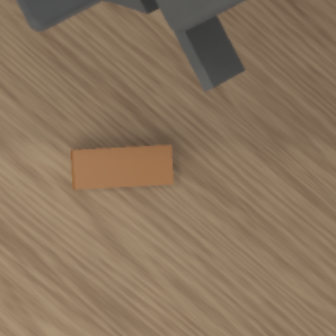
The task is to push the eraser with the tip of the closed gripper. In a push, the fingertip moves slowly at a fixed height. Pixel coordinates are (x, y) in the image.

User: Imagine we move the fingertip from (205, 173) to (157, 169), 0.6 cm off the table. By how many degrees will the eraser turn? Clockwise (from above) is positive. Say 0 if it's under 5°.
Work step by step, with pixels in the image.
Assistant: In the image, it goes mostly left.
The center of mass is at (121, 167).
The push's line passes through the center of mass.
Pushing left, through the center of mass, slides it with almost no turn.
Answer: 0
